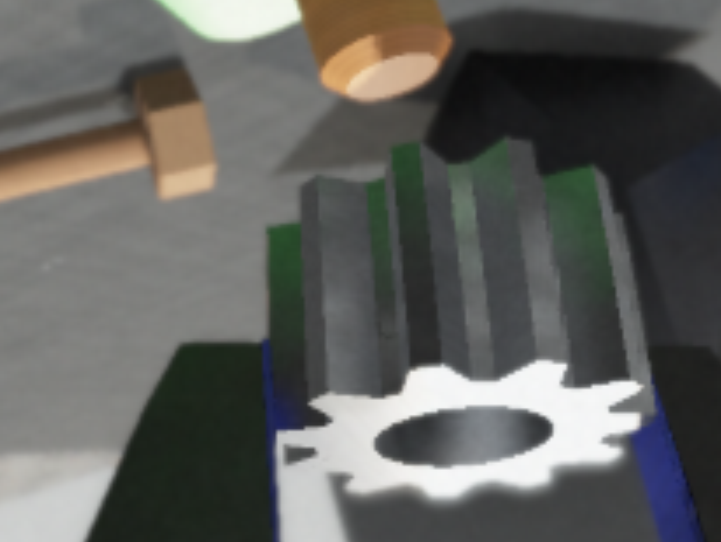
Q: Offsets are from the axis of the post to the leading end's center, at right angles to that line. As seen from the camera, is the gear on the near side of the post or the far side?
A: far
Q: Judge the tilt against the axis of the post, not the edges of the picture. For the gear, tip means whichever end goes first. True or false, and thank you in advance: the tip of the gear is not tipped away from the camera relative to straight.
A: False
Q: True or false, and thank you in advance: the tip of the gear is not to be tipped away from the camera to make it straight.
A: True
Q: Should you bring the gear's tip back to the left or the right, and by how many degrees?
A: The left, 10°
